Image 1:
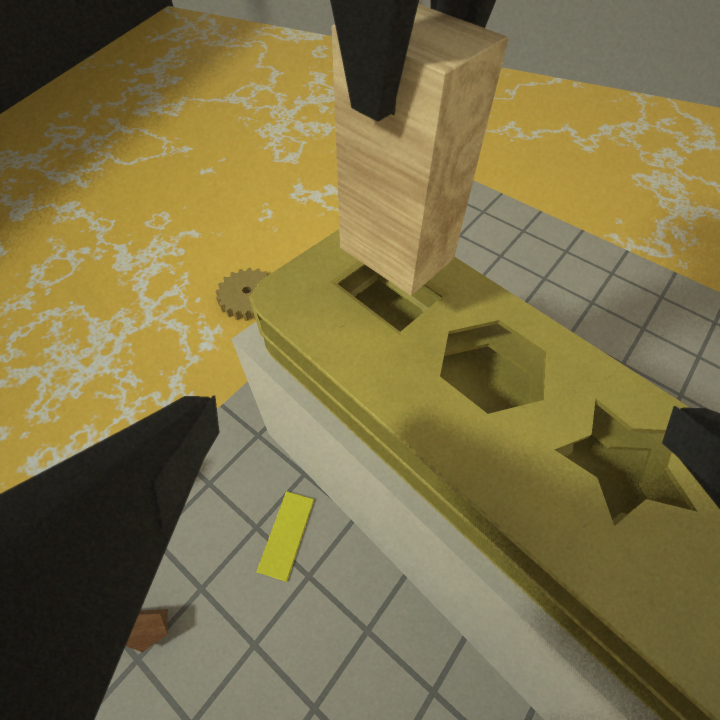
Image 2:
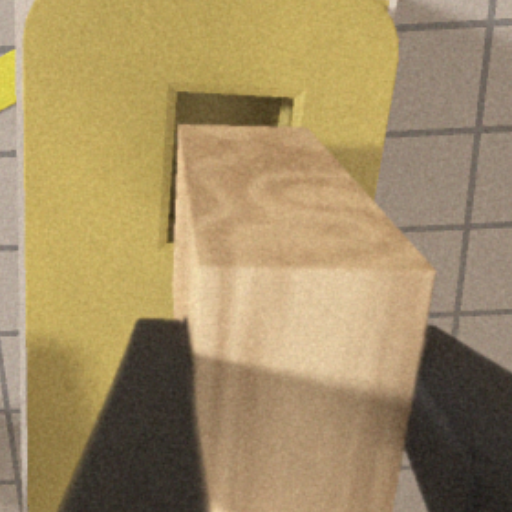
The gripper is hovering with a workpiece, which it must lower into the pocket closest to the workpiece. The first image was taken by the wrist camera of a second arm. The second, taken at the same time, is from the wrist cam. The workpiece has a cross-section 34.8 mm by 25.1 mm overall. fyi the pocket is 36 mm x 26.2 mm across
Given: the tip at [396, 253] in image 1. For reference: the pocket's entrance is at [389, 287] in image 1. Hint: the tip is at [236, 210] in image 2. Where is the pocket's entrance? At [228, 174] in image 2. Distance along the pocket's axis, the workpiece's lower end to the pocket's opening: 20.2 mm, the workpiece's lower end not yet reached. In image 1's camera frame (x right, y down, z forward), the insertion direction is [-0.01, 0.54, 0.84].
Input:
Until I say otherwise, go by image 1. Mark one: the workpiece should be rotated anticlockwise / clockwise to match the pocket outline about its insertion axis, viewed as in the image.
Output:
clockwise
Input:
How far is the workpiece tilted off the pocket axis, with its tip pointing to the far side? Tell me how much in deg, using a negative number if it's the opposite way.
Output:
0
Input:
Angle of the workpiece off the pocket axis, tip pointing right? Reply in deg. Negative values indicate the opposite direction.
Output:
0
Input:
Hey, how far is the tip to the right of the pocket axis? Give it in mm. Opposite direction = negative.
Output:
1.5
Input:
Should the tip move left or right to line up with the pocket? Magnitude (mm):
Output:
left, 1.5 mm
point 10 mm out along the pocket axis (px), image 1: [391, 270]
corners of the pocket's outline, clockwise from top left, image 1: [336, 281], [379, 250], [443, 294], [400, 330]
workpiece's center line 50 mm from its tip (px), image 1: [409, 121]
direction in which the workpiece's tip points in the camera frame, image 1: [-0.01, 0.54, 0.84]
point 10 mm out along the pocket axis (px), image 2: [233, 187]
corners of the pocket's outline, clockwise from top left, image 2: [176, 92], [295, 98], [276, 250], [166, 244]
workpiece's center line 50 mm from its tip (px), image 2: [272, 321]
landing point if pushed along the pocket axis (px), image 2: [227, 182]
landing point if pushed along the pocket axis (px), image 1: [392, 290]
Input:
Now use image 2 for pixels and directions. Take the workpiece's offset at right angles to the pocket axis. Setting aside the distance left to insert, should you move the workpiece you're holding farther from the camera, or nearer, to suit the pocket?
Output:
Nearer
